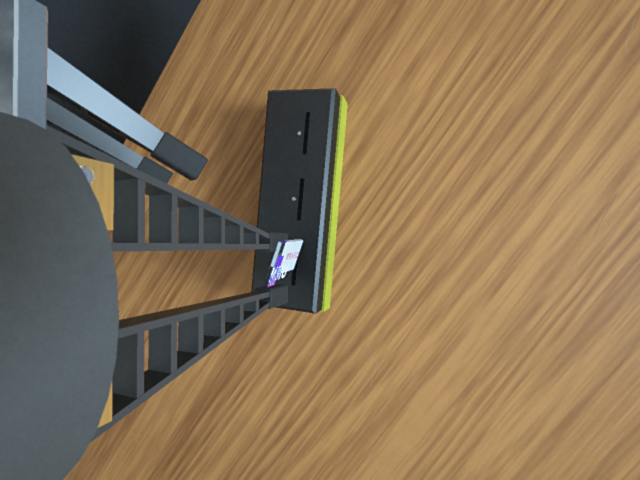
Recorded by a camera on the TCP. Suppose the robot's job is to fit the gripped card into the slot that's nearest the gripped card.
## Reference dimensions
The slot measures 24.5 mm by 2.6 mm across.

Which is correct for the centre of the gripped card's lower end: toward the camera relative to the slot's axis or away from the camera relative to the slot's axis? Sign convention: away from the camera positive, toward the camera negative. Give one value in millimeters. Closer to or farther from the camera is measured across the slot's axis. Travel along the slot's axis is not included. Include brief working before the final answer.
Leading end at [295, 259], slot at [294, 264]
Gap along the axis ≈ 0.6 mm
Pushed straight in, it lands at [295, 259]
Its miss has a component of 1.3 px toward the camera
Scale that way ≈ 1.61 px/mm
Offset = 1.3 / 1.61 = 0.8 mm
Answer: -0.8
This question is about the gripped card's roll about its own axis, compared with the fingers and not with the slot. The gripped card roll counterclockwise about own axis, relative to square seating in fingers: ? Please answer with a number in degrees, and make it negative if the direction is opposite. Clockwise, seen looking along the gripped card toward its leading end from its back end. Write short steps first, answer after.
Across its leading end, its midline runs from [288, 278] to [301, 239]
Square in the fingers, that would run from [295, 279] to [294, 238]
So it's rolled about 21° clockwise
Answer: -21
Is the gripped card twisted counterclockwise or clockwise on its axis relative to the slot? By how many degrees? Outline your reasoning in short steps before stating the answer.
Across its leading end, its midline runs from [288, 278] to [301, 239]
Matched to the slot, that would run from [293, 279] to [296, 238]
So it's rolled about 15° clockwise
Answer: Clockwise, 15°
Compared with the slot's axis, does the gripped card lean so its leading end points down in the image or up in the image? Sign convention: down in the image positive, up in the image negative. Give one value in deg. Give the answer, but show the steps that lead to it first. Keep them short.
Leading end at [295, 259]
30 mm back along its center line: [274, 264]
If it were straight, that would be at [274, 262]
The difference has a component of 2.3 px down in the image
At about 2.01 px/mm, that's 2.3 / 2.01 = 1.1 mm
Its back end leans asin(1.1 / 30) = 2° that way, so its leading end points up in the image
Answer: -2
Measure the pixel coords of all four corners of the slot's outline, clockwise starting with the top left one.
[294, 243], [298, 243], [295, 285], [291, 285]
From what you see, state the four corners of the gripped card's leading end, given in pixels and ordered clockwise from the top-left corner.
[299, 239], [303, 240], [290, 278], [287, 277]
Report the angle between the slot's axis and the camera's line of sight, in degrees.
20°
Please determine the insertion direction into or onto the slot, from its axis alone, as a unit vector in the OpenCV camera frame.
[0.27, 0.01, 0.96]
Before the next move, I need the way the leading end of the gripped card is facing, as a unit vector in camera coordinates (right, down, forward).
[0.28, -0.03, 0.96]
